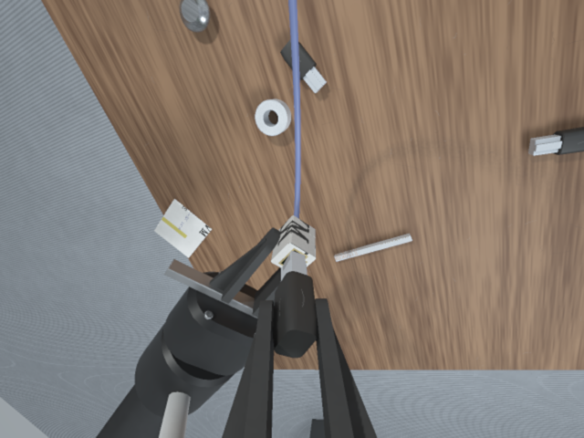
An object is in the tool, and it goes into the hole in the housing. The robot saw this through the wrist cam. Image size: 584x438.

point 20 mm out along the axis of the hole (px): (290, 290)
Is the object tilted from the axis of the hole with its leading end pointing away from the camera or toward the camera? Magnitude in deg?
away, 4 degrees
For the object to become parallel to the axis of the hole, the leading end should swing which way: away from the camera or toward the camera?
toward
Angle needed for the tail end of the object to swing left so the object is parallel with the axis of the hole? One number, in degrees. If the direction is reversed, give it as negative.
+4
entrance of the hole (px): (293, 259)
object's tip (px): (292, 261)
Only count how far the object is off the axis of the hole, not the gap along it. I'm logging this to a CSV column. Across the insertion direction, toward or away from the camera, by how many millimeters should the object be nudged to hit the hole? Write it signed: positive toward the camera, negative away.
-11.6
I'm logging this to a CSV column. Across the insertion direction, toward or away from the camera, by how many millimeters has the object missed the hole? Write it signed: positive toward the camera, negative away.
11.6
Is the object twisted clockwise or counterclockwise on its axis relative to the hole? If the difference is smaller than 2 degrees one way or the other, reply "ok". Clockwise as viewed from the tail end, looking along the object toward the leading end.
counterclockwise
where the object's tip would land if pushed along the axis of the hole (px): (294, 243)
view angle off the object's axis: 41 degrees
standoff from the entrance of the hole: 12.7 mm
